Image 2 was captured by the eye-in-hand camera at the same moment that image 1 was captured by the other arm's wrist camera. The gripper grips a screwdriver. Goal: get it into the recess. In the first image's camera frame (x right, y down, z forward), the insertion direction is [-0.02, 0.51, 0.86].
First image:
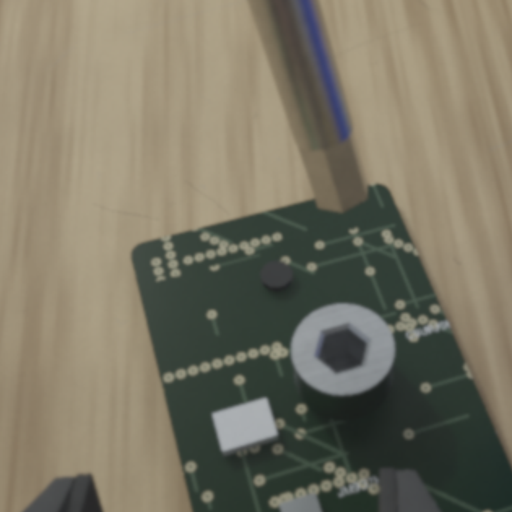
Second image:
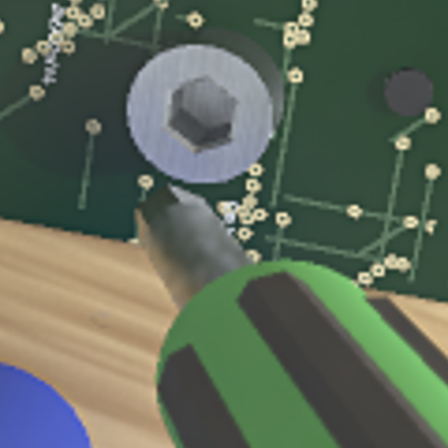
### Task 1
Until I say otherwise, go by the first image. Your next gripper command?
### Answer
Tilt the screwdriver's back end 13° to the right and 14° nearer to the camera, pivoting on its tip. Twist it 14° clockwise, as seen from its back end. Shift the screwdriver 3 mm nearer to the camera. Then guide it straight in.
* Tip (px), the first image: (343, 197)
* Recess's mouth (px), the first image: (343, 348)
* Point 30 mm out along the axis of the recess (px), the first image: (340, 236)
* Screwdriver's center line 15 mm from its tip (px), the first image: (312, 95)
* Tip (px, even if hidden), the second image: (170, 219)
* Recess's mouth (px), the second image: (200, 115)
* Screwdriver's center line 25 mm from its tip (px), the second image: (210, 277)
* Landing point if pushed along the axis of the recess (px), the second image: (226, 132)
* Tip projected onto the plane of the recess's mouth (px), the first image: (345, 329)
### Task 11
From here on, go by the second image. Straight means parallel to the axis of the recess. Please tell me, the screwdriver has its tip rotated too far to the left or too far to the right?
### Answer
Too far to the left.
